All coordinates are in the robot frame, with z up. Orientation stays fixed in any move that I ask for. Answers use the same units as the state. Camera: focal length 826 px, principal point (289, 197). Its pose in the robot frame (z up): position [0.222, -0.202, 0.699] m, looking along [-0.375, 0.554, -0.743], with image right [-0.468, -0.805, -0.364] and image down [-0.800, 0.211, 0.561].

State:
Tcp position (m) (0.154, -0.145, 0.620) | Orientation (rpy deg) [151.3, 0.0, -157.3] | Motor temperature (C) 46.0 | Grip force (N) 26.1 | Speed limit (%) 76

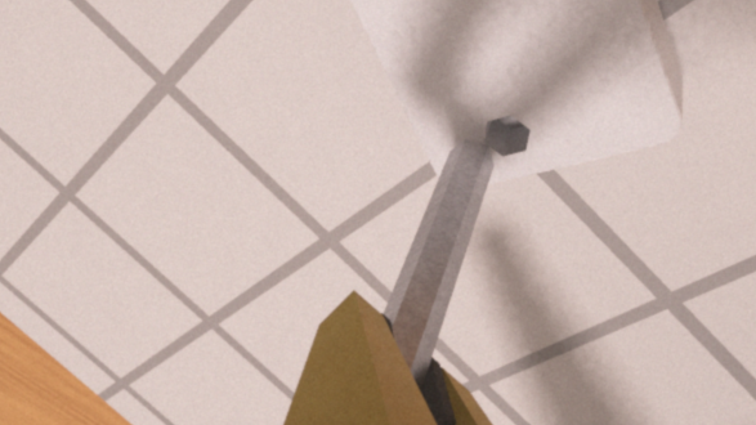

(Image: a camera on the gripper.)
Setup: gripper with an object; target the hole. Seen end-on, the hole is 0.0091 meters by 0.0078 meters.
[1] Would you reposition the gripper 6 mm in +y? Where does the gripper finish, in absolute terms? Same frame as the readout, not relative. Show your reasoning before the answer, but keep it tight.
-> Now at (0.154, -0.145, 0.620)
Move by (0.000, 0.006, 0.000)
x: 0.154 + 0.000 = 0.154
y: -0.145 + 0.006 = -0.139
z: 0.620 + 0.000 = 0.620
Final answer: (0.154, -0.139, 0.620)
